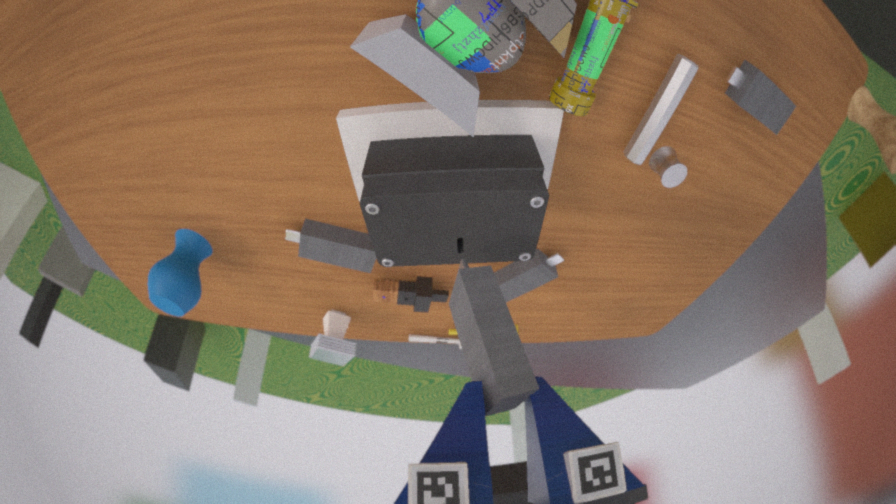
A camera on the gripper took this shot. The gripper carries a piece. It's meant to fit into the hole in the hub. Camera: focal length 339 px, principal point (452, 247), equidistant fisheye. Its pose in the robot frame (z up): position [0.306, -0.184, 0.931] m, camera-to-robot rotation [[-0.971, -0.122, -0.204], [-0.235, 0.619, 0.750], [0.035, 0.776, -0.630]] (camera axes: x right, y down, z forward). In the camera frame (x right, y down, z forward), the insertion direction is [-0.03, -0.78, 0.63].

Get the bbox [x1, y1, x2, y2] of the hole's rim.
[456, 237, 463, 253]
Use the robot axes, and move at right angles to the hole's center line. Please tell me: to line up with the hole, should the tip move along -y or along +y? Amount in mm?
0.0 mm
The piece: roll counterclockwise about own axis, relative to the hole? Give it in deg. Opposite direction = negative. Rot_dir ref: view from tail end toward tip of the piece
-11
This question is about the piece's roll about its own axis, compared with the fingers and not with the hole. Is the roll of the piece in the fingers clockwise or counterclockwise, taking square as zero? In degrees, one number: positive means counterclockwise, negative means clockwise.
-11
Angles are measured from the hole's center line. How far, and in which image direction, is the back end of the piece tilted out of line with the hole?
12° to the right
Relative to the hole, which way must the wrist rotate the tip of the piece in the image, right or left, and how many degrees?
Right, 12 degrees
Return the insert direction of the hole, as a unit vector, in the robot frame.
[0.00, 0.00, -1.00]
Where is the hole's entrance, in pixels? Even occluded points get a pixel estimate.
(460, 245)
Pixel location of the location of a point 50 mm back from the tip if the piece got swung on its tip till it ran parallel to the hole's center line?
(468, 373)
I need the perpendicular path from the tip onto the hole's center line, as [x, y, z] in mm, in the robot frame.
[0.1, 0.0, 0.0]
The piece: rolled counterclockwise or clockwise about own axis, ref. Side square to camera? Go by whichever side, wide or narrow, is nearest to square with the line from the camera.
Clockwise
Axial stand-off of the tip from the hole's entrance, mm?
11.5 mm
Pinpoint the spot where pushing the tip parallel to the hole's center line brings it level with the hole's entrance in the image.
(460, 245)
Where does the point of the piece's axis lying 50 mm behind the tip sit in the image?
(496, 368)
